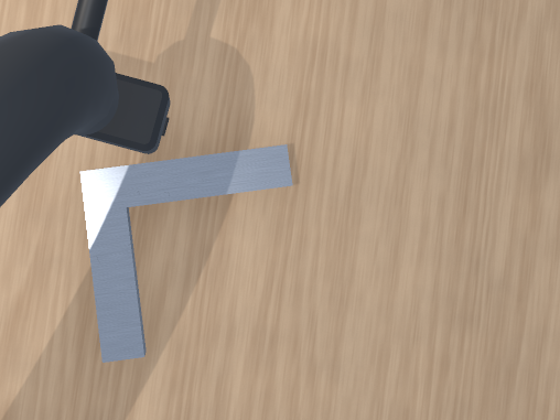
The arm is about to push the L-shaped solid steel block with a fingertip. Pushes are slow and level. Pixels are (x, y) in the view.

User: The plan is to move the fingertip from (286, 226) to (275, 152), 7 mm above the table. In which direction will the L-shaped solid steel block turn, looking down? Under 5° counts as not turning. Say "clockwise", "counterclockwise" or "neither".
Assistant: counterclockwise
